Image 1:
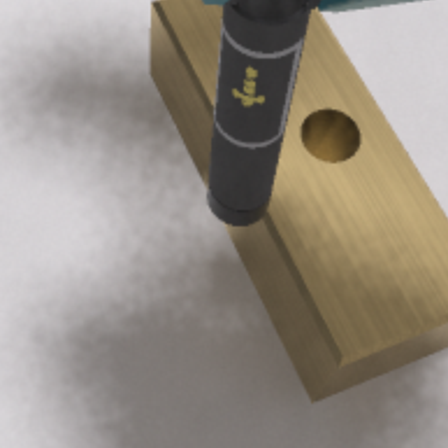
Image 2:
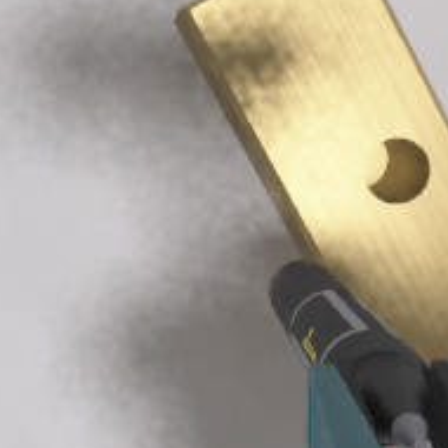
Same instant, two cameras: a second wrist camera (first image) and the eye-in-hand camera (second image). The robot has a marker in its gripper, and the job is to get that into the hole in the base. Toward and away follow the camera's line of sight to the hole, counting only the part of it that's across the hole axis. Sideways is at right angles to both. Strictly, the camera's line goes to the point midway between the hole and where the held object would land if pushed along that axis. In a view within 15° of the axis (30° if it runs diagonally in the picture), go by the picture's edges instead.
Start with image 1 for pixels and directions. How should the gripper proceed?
Move the marker 14.6 mm to the right and 27.0 mm further from the camera. Then slide it straight in.
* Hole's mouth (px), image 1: [330, 135]
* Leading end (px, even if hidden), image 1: [237, 199]
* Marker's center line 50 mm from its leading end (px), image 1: [255, 81]
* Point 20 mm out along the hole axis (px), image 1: [346, 95]
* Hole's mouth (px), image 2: [397, 171]
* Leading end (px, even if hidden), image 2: [301, 291]
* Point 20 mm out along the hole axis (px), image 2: [423, 179]
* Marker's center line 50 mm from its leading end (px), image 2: [344, 346]
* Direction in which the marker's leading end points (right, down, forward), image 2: [0.04, -0.12, 0.99]
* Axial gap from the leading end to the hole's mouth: 11.4 mm
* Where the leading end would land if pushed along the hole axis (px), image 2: [293, 281]
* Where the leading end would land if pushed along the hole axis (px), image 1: [233, 218]
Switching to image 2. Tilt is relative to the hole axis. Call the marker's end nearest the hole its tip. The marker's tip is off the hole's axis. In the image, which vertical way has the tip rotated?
Down
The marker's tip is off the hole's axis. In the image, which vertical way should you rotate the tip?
Up
